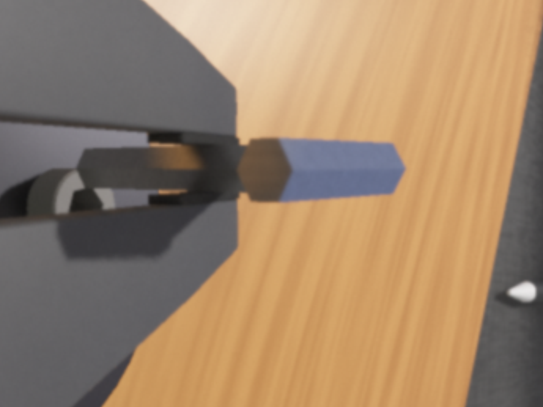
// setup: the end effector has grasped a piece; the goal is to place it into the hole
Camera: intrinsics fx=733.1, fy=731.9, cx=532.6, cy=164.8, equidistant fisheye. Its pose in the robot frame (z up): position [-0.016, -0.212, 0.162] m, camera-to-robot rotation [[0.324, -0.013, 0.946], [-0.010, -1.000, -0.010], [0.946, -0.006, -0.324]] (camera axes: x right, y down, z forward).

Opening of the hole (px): (85, 209)
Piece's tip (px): (91, 168)
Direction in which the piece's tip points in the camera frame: [-0.95, 0.00, 0.32]
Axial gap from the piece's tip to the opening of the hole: 5.8 mm
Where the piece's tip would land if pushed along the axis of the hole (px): (70, 168)
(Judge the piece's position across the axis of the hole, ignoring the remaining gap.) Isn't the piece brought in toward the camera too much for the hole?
Yes
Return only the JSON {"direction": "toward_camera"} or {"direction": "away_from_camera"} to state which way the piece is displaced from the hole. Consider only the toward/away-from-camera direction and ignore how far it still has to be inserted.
{"direction": "toward_camera"}
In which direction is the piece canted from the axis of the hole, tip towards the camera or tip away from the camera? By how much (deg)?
0°
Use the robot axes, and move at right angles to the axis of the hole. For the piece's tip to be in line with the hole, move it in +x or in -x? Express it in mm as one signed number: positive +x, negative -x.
2.9
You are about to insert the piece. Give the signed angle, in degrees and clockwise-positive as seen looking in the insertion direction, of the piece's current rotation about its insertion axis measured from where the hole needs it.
+10°
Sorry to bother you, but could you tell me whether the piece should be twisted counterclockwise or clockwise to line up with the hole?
Counterclockwise
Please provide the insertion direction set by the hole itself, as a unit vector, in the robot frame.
[0.00, 0.00, -1.00]
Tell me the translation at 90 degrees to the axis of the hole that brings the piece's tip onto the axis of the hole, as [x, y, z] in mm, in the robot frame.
[2.9, -6.4, 0.0]
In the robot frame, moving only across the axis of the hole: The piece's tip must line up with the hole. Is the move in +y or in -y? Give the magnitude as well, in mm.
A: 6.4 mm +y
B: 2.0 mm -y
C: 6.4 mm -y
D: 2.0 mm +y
C
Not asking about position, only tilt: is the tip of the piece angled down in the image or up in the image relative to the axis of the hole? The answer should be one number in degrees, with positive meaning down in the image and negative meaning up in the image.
0
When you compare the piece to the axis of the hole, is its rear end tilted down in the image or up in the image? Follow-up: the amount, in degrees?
0°
